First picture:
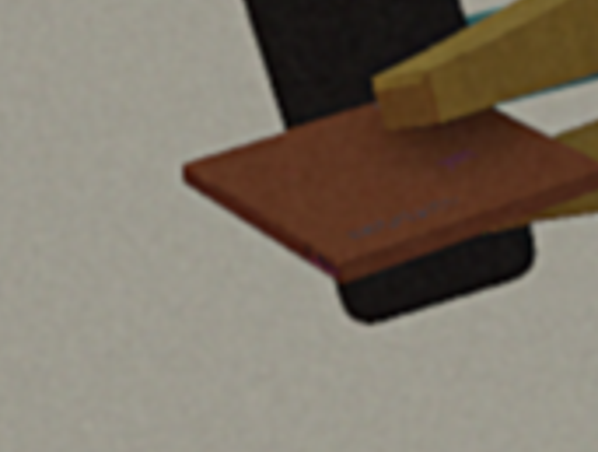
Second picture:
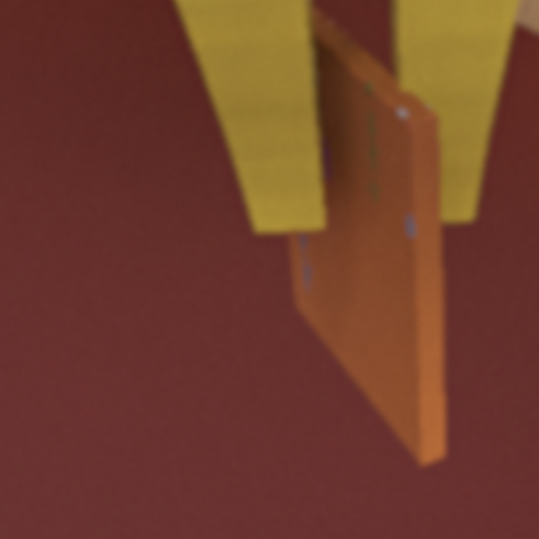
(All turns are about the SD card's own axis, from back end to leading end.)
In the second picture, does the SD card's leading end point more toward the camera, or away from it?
Away
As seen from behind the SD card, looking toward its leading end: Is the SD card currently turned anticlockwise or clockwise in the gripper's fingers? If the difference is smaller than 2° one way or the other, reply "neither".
Anticlockwise
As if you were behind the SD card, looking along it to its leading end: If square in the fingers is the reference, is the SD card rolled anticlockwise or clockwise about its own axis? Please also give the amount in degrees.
26° anticlockwise
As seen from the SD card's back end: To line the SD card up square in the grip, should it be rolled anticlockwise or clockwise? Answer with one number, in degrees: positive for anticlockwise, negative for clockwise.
-26
